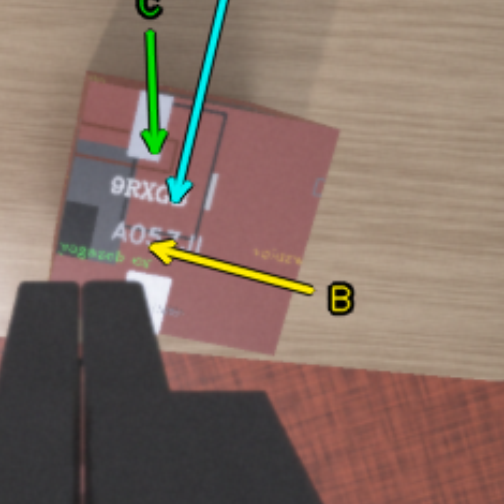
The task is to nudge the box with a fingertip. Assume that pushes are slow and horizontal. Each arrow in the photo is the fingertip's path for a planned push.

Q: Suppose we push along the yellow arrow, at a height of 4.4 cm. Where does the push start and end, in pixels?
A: From (310, 290) to (153, 247)

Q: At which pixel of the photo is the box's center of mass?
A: (165, 190)

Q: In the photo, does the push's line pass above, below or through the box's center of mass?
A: Below it

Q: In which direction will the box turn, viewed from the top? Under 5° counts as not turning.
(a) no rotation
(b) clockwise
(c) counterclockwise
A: b
